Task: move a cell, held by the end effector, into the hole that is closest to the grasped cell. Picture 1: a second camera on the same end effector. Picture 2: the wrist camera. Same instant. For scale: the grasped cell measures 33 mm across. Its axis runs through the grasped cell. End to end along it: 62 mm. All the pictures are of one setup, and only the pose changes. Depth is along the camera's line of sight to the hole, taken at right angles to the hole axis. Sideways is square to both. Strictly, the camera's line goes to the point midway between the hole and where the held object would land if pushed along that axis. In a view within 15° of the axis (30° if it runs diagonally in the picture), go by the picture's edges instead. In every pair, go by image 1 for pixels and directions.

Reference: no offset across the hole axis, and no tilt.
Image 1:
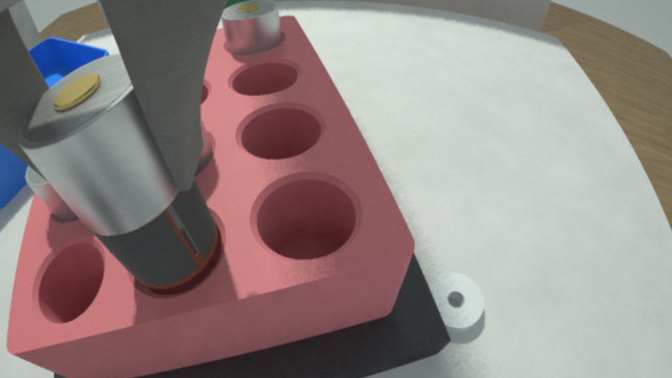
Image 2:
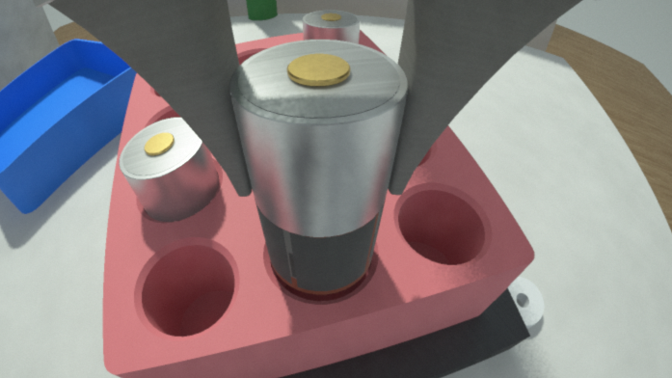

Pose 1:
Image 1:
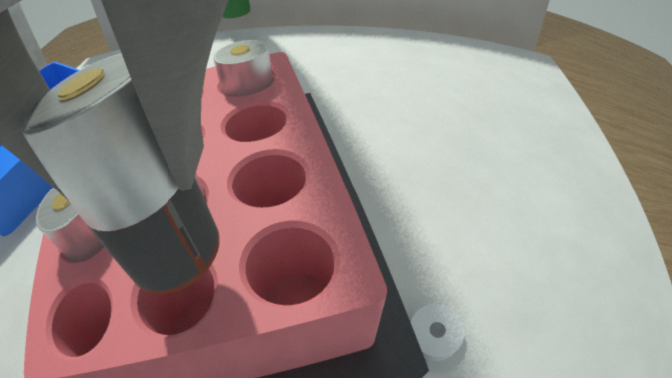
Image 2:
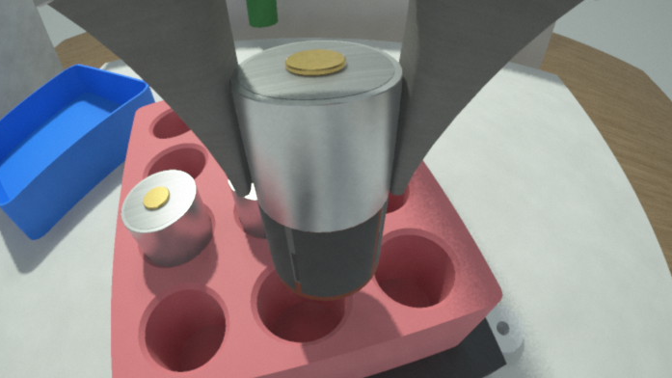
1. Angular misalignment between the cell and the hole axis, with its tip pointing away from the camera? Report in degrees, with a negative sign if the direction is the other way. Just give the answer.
-3.4
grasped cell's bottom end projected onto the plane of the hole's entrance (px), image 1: (195, 282)

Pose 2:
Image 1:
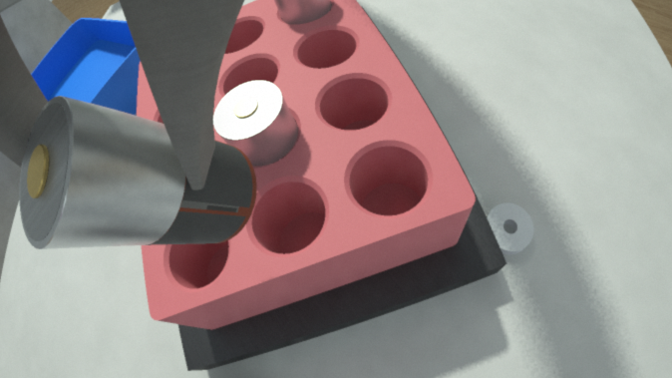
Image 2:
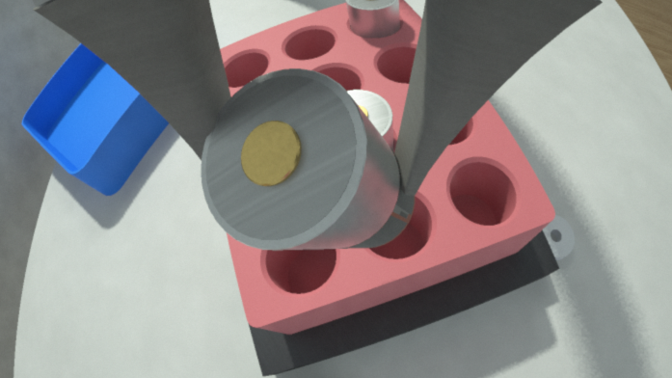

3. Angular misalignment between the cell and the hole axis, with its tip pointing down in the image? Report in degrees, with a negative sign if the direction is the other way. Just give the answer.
-16.4
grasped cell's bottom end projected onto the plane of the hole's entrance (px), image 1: (262, 232)

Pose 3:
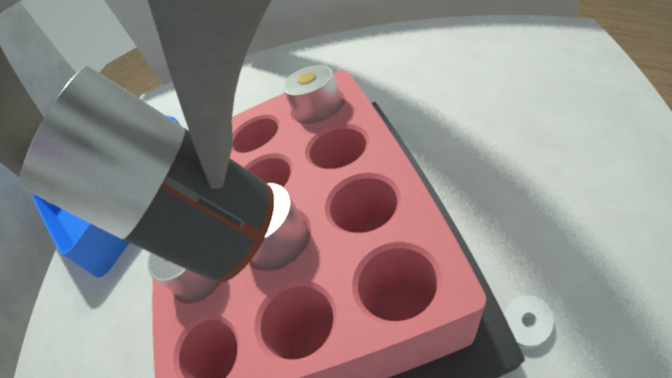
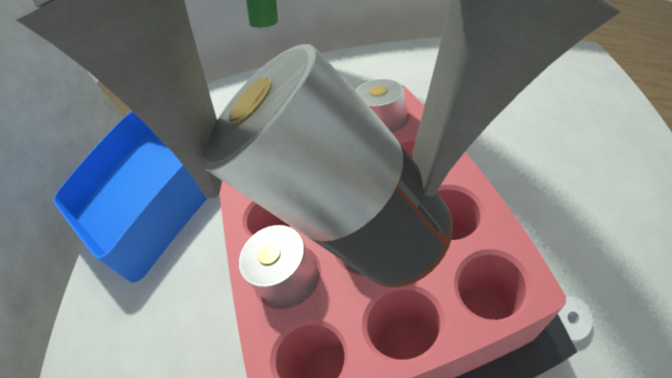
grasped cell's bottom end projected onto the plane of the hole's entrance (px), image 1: (304, 305)

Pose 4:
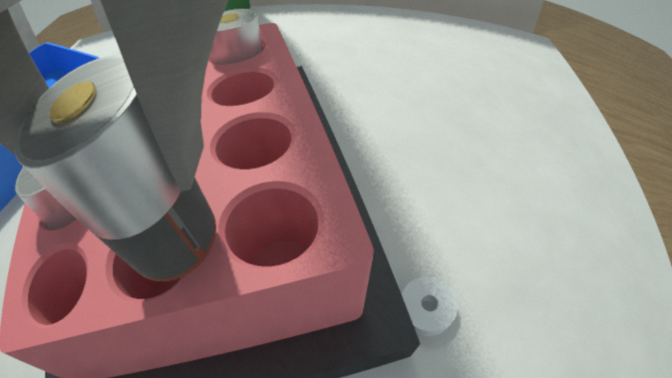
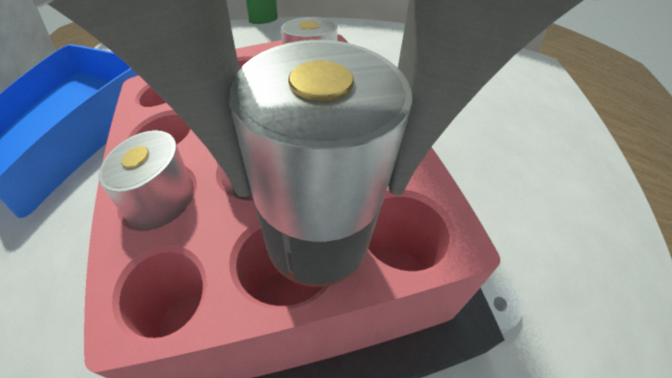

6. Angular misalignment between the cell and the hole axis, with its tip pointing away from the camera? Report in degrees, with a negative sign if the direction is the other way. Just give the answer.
5.3
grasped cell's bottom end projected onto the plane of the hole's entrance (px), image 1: (178, 246)
